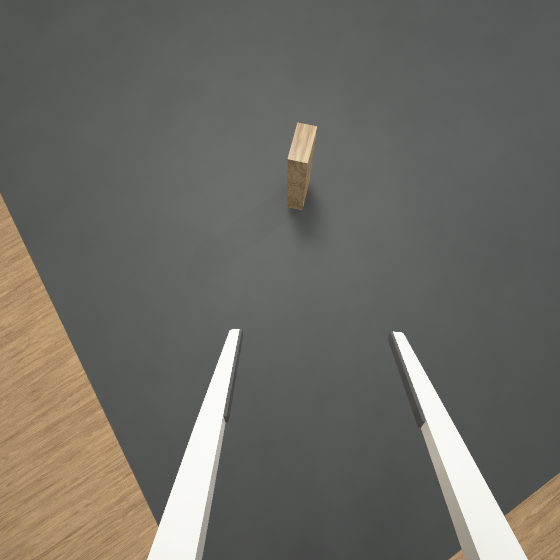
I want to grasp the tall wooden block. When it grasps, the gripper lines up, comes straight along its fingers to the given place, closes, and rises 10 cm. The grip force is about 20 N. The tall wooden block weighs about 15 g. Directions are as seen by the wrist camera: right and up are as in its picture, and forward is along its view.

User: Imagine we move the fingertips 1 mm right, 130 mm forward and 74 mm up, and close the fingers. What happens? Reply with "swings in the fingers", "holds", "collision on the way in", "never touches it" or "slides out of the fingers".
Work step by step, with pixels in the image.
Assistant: Open fingertips: [265, 214] and [328, 214]
Their height above the table: 14 mm
Way in: clear.
Between the pads: nothing. They close 12 mm short of it.
Answer: never touches it
